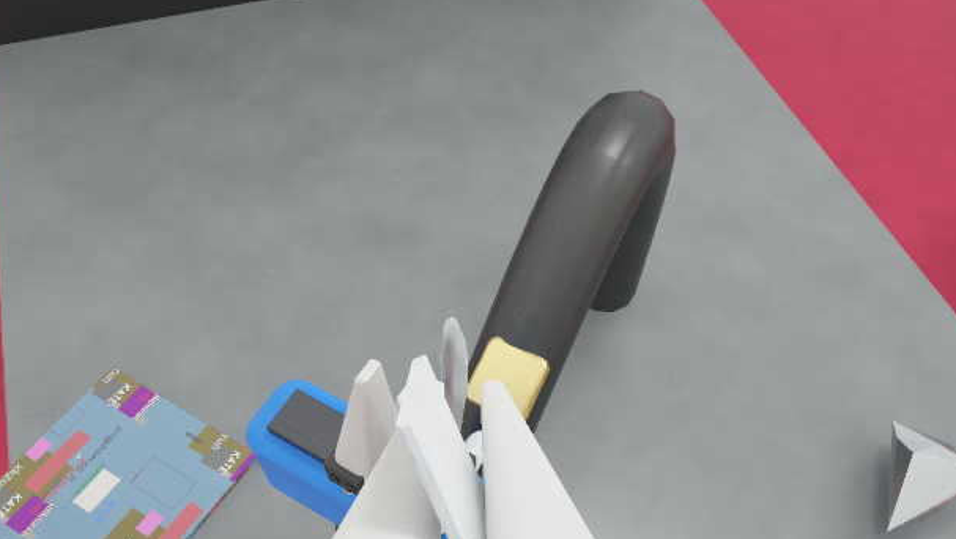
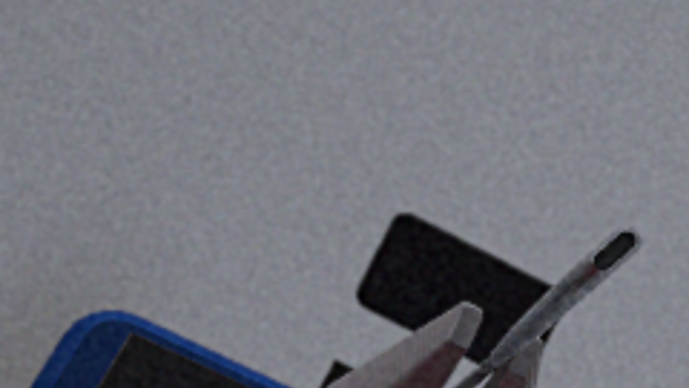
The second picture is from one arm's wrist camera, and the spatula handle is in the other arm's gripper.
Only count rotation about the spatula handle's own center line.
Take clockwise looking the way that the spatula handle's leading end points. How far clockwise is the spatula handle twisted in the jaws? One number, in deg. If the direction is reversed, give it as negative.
-23
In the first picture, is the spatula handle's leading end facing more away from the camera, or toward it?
Away
